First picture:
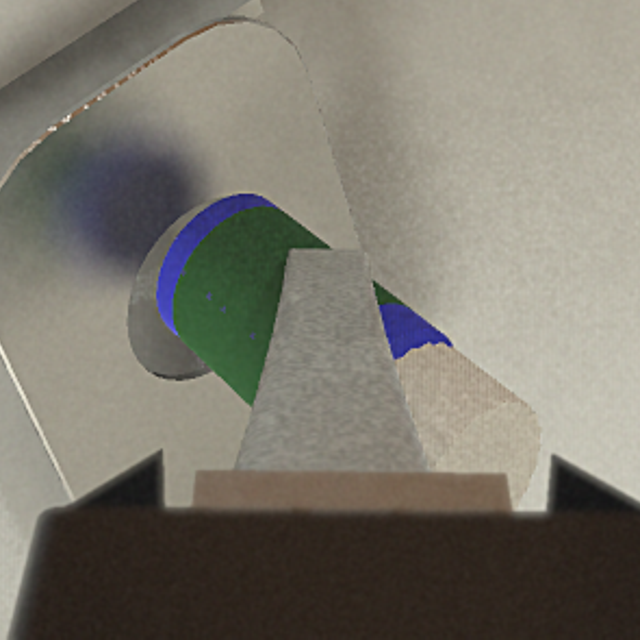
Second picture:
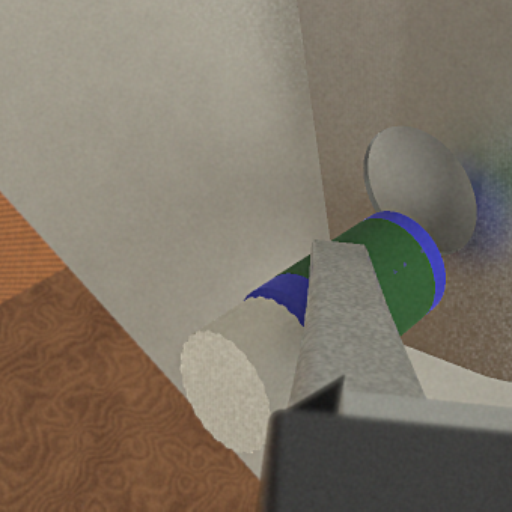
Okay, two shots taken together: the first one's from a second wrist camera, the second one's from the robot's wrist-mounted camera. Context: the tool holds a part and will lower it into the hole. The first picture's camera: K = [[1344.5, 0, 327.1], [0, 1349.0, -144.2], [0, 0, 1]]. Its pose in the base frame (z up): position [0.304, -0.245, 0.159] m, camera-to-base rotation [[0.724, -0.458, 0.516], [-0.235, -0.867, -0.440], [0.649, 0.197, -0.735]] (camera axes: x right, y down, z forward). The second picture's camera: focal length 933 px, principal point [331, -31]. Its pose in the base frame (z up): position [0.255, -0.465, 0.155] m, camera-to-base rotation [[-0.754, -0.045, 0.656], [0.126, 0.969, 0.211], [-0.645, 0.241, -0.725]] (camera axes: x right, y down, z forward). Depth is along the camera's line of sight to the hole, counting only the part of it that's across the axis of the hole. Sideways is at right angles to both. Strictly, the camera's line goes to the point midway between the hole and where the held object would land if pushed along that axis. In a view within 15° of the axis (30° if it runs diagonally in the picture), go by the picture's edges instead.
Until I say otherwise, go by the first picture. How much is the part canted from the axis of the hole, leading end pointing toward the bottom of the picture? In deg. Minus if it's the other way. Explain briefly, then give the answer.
Leading end at [214, 258]
30 mm back along its center line: [357, 380]
If it were straight, that would be at [360, 362]
The difference has a component of 16.9 px toward the bottom of the picture
At about 8.74 px/mm, that's 16.9 / 8.74 = 1.9 mm
Its rear end leans asin(1.9 / 30) = 4° that way, so its leading end points toward the top of the picture
Answer: -4

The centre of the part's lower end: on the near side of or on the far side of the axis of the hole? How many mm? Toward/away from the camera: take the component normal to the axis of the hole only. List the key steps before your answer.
The first picture: leading end at [214, 258], hole at [209, 288]
The second picture: leading end at [405, 258], hole at [417, 191]
Let g be the gap along the axis, d the offset away from the first picture's camera, and s the offset downward in the first picture
s ≈ -3.6 mm
In the first picture it looks -1.8 mm out along the axis: 0.72 g + 0.69 d + 0.01 s = -1.8
In the second picture it looks 9.1 mm across the axis (down is positive): -0.97 d + 0.24 s = 9.1
Solving: g = 7.4 mm, d = -10.3 mm
Answer: Near side, 10.3 mm

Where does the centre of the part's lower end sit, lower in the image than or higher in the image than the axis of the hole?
Higher
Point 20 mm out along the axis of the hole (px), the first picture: [297, 353]
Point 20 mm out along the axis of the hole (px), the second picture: [355, 235]
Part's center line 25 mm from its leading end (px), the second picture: [326, 316]
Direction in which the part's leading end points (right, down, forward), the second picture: [0.62, -0.18, 0.76]
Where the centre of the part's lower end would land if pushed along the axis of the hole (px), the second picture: [427, 241]
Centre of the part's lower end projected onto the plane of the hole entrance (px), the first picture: [182, 236]

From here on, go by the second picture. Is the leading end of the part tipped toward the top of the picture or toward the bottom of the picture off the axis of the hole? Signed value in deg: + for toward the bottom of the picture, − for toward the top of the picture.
2

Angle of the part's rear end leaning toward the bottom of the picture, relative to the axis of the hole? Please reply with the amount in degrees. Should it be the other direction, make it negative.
-2

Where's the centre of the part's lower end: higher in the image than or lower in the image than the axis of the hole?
Lower

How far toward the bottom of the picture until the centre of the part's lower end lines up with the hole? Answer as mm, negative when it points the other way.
-8.9
